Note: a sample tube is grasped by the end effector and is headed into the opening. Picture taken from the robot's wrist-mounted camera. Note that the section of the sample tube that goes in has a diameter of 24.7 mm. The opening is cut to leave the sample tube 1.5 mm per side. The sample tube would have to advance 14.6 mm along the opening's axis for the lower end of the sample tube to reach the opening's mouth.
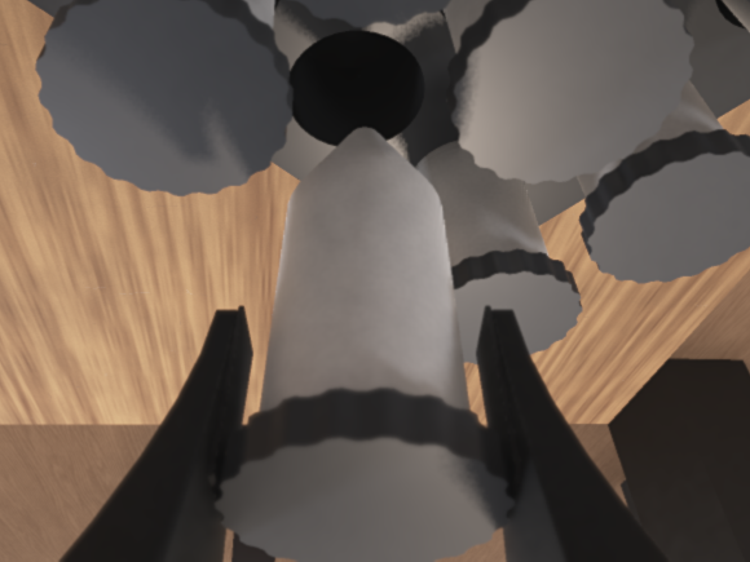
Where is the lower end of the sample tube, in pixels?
(364, 141)
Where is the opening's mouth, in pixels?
(355, 94)
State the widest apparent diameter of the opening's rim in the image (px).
139
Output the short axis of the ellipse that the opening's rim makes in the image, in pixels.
117
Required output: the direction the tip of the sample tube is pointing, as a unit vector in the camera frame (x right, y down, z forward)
[0.00, -0.69, 0.73]
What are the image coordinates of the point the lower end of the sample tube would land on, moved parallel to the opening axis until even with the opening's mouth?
(359, 94)
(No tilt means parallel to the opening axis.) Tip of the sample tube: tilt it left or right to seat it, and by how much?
Left by 3°
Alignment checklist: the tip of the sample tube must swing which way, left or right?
left
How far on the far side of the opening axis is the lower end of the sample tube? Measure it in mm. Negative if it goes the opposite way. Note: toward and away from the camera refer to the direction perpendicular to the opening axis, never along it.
0
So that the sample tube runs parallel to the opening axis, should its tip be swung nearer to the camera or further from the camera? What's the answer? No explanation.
Nearer
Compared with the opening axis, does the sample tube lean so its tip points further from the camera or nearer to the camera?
Further
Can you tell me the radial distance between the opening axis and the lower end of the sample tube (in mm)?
1
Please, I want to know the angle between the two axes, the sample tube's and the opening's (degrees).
7
